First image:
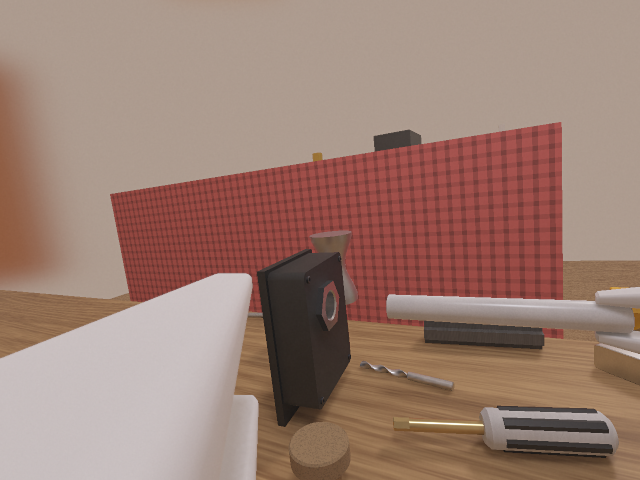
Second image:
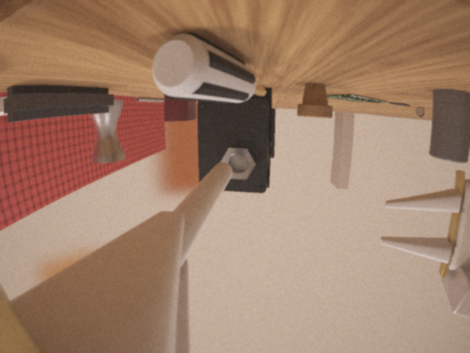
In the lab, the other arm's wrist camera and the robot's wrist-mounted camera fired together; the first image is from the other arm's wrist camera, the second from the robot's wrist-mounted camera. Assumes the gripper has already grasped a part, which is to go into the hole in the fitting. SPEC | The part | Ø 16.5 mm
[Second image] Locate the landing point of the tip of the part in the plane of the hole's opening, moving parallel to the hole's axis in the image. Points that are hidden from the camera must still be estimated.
(232, 161)

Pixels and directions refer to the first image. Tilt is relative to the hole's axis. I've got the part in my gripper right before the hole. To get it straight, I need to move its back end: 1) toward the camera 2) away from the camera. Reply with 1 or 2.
2

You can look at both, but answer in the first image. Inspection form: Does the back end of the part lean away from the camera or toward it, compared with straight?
The back end leans 2° toward the camera.

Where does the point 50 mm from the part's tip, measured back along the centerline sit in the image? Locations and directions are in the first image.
(466, 310)

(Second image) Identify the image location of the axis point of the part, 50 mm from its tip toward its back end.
(209, 190)

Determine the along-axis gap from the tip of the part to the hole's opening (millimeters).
41.5 mm

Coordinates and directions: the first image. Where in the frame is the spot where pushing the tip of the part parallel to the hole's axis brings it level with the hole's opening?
(334, 304)

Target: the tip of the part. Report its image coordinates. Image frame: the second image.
(223, 171)

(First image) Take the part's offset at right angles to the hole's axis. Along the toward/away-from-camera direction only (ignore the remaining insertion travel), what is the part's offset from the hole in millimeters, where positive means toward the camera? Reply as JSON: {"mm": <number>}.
{"mm": -6.1}

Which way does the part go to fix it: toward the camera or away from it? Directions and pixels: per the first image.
Toward the camera, 6.1 mm.

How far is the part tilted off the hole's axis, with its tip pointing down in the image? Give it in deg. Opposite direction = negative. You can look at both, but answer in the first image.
-1

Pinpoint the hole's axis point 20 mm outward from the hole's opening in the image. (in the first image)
(357, 306)

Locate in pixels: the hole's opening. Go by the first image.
(331, 305)

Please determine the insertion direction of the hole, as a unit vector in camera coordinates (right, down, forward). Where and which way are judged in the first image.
[-0.92, 0.05, 0.39]

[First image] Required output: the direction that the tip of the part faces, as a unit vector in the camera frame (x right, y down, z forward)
[-0.90, 0.04, 0.43]

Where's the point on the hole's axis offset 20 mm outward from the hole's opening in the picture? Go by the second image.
(234, 168)

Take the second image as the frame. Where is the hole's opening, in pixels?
(237, 163)

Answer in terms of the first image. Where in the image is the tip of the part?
(389, 306)
